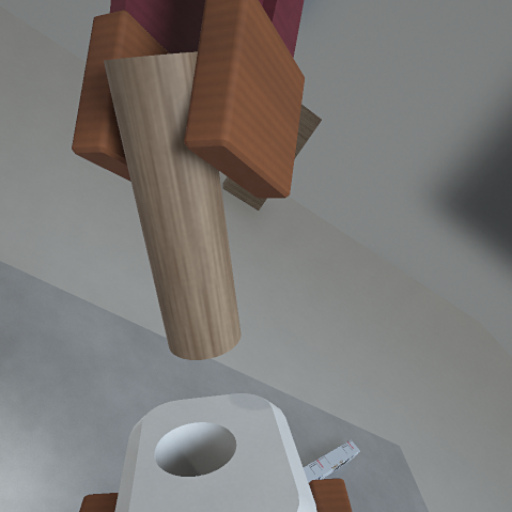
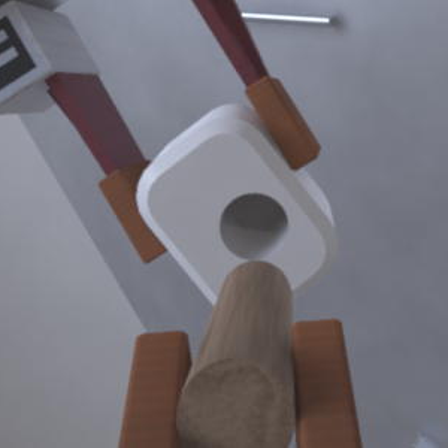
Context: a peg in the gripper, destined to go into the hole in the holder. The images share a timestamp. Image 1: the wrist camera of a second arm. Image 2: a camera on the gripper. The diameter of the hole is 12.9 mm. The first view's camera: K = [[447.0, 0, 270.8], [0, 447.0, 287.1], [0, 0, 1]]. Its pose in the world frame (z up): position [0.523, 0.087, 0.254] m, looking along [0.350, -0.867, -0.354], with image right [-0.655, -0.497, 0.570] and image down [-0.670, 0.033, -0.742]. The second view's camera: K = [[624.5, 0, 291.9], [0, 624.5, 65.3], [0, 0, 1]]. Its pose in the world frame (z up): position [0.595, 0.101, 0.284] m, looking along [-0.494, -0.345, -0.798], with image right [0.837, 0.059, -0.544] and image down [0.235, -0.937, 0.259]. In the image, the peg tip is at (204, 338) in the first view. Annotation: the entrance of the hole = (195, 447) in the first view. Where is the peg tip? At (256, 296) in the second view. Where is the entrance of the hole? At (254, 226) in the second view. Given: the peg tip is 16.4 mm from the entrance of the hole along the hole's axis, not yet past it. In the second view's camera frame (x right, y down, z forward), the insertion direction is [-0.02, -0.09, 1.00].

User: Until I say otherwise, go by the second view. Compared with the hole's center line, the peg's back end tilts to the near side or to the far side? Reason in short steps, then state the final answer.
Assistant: Tip at (256, 296)
30 mm back along its center line: (242, 376)
If it were straight, that would be at (245, 418)
The difference has a component of 39.6 px to the near side
At about 8.48 px/mm, that's 39.6 / 8.48 = 4.7 mm
Its back end leans asin(4.7 / 30) = 9° that way, so its tip points to the far side
=> near side
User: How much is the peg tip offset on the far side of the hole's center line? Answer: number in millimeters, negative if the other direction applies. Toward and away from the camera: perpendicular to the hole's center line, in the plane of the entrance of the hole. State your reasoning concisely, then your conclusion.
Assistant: The second view: tip at (256, 296), hole at (254, 226)
The first view: tip at (204, 338), hole at (195, 447)
Let g be the gap along the axis, d the offset away from the second view's camera, and s the offset to the right in the second view
s ≈ 1.6 mm
In the second view it looks 10.7 mm out along the axis: 0.33 g + 0.94 d - 0.02 s = 10.7
In the first view it looks 16.0 mm out along the axis: 0.79 g + 0.43 d + 0.45 s = 16.0
Solving: g = 16.2 mm, d = 5.7 mm
=> 5.7
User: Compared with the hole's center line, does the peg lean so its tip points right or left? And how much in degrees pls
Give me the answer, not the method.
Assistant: 1 degree right
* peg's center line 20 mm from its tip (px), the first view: (183, 217)
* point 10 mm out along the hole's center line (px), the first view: (191, 392)
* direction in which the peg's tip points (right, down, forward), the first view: [0.08, 0.88, 0.46]
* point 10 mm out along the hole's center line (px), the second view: (251, 247)
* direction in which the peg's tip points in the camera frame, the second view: [-0.01, 0.07, 1.00]
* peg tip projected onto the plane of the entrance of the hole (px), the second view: (259, 256)
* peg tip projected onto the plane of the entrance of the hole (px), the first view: (211, 425)
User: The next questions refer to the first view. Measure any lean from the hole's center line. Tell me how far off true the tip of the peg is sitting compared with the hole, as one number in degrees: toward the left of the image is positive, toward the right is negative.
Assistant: -5°
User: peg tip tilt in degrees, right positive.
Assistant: 5
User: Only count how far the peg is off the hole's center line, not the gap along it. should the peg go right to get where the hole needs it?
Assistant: no
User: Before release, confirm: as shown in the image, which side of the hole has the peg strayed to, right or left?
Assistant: Right
